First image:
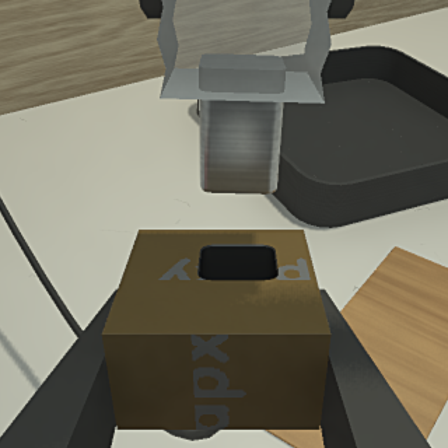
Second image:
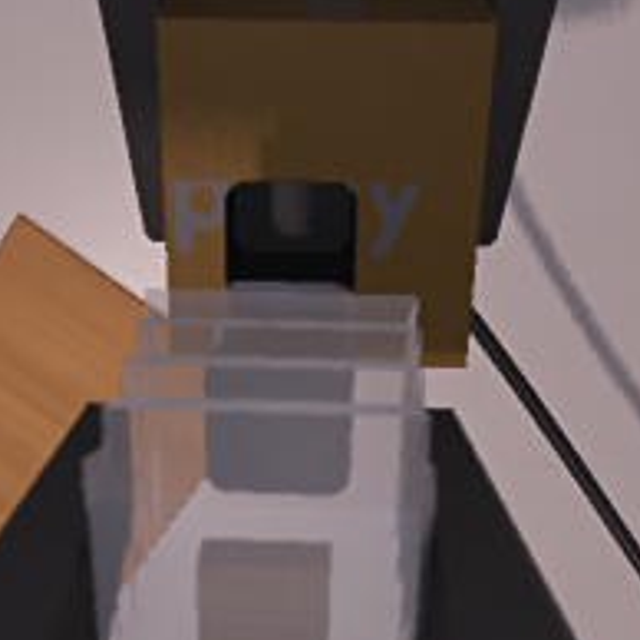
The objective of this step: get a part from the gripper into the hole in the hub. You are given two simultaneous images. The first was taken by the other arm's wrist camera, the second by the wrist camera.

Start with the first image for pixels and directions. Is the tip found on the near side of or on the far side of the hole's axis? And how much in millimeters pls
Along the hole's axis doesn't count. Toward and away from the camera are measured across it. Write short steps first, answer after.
The first image: tip at (238, 180), hole at (237, 261)
The second image: tip at (287, 341), hole at (290, 246)
Let g be the gap along the axis, d the offset away from the first image's camera, and s the offset to the right in the first image
s ≈ 0.0 mm
In the first image it looks 13.0 mm out along the axis: 0.89 g + 0.45 d = 13.0
In the second image it looks 8.6 mm out along the axis: 0.36 g + 0.93 d + 0.02 s = 8.6
Solving: g = 12.3 mm, d = 4.5 mm
Answer: far side, 4.5 mm
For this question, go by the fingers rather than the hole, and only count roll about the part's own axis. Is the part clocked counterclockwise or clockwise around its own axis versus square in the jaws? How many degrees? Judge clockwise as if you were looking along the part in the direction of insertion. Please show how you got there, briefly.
Across its tip, its midline runs from (202, 179) to (273, 181)
Square in the fingers, that would run from (202, 179) to (273, 181)
So it's rolled about 0°
Answer: 0 deg
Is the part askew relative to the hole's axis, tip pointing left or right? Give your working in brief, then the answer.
Tip at (238, 180)
20 mm back along its center line: (242, 42)
If it were straight, that would be at (238, 41)
The difference has a component of 3.9 px right
At about 7.1 px/mm, that's 3.9 / 7.1 = 0.5 mm
Its rear end leans asin(0.5 / 20) = 1° that way, so its tip points left
Answer: left
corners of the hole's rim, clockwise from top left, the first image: (201, 245), (273, 245), (278, 279), (198, 279)
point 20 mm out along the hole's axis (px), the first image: (238, 138)
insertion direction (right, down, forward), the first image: [0.00, 0.83, 0.55]
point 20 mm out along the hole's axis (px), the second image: (287, 332)
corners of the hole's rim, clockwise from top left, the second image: (225, 182), (356, 184), (352, 306), (227, 304)
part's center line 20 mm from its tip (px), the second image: (276, 445)
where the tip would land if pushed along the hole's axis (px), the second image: (290, 289)
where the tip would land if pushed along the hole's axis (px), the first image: (237, 249)
